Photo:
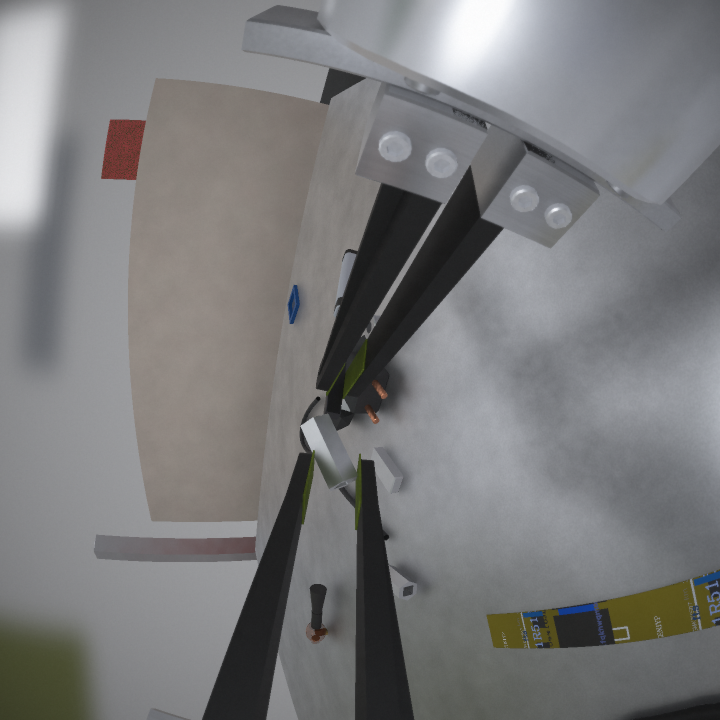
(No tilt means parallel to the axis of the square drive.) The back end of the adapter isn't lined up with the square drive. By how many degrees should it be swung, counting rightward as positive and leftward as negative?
-31.0°

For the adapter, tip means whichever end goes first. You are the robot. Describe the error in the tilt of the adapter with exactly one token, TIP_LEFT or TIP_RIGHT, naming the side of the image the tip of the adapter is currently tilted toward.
TIP_LEFT

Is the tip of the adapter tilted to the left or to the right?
The tip is tilted to the left.

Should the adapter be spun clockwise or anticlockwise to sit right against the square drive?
anticlockwise

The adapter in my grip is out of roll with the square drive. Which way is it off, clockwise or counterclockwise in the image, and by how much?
Clockwise, by 11.3°.

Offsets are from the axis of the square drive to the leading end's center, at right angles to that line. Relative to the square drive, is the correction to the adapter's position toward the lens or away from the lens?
Away from the lens

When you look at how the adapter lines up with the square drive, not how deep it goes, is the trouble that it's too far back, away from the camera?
No

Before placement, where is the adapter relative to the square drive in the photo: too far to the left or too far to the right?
It's too far to the left.
